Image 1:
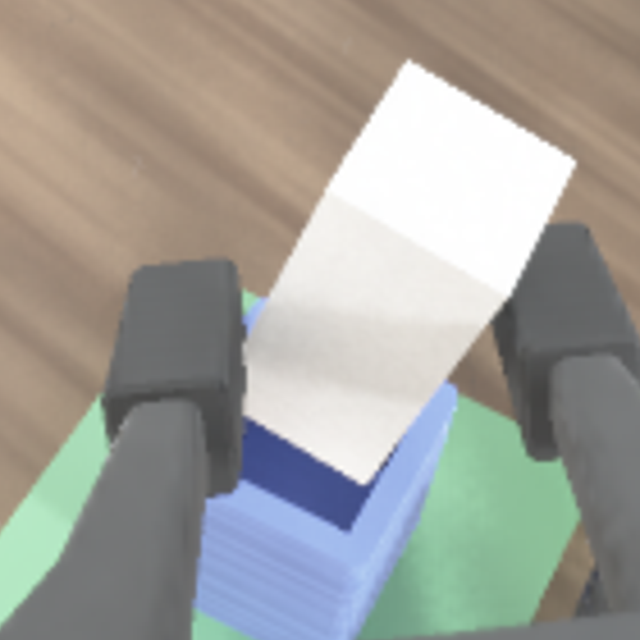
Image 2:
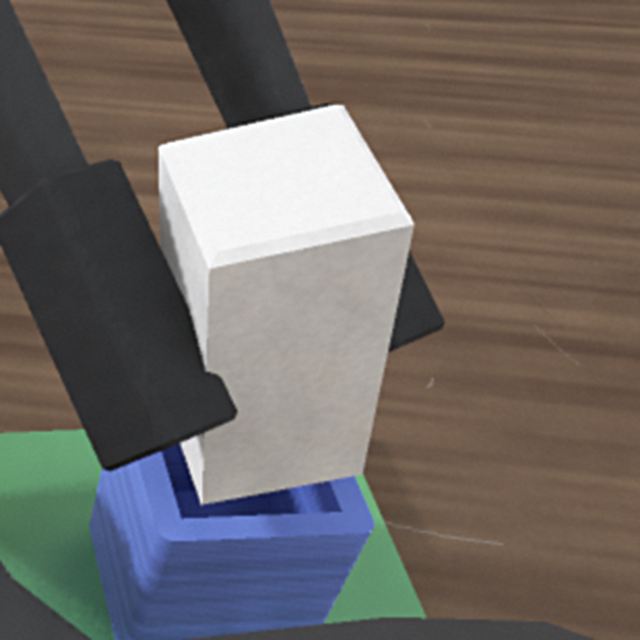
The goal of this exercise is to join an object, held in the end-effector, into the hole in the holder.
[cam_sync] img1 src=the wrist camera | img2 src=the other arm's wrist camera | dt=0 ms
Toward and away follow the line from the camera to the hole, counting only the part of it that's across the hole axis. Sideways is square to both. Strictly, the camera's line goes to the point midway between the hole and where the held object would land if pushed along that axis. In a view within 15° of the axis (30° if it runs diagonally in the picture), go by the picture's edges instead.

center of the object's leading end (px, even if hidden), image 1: [323, 382]
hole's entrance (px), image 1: [309, 425]
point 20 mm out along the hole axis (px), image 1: [334, 294]
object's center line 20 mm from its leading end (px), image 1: [401, 259]
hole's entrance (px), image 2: [240, 454]
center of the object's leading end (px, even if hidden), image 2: [256, 434]
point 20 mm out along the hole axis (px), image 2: [293, 305]
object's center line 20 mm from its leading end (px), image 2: [269, 289]
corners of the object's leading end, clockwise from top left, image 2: [171, 397], [303, 371], [349, 474], [207, 500]
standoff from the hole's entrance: 4.8 mm
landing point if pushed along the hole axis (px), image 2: [244, 466]
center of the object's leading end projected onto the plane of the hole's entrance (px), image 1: [317, 411]

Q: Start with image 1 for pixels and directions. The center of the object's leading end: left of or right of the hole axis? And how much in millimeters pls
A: 0.5 mm right

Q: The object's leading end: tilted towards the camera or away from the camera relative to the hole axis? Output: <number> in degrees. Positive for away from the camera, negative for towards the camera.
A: 1

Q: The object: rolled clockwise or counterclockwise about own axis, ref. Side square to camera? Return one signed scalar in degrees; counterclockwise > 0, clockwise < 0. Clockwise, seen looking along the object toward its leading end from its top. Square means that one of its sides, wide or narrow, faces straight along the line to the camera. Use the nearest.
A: 2

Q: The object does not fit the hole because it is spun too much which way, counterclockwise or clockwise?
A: counterclockwise

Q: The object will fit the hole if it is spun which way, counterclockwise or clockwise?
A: clockwise

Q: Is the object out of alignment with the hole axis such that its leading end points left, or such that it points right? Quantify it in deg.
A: 12 degrees left

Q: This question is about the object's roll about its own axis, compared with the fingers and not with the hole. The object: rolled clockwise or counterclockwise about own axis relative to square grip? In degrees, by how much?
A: 30 degrees clockwise

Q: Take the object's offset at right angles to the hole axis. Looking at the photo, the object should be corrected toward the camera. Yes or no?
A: Yes

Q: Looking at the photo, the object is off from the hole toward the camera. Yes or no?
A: No

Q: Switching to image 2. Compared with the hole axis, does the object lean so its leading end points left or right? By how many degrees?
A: 9 degrees right

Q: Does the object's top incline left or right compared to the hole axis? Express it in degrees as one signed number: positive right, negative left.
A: -9
